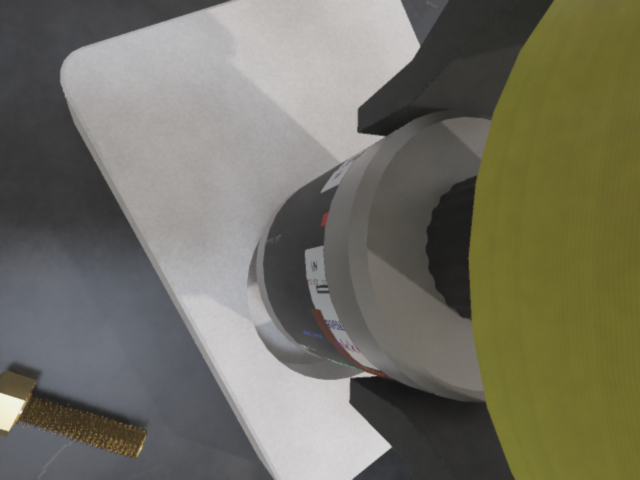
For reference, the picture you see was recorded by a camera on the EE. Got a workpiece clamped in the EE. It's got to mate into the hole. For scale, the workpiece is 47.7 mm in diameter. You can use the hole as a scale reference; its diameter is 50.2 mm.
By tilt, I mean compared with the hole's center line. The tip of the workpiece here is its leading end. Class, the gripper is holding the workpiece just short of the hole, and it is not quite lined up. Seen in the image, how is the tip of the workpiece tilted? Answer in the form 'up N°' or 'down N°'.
down 4°
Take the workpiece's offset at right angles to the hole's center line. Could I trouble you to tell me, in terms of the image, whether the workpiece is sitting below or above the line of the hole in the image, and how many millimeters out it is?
Above, 5 mm
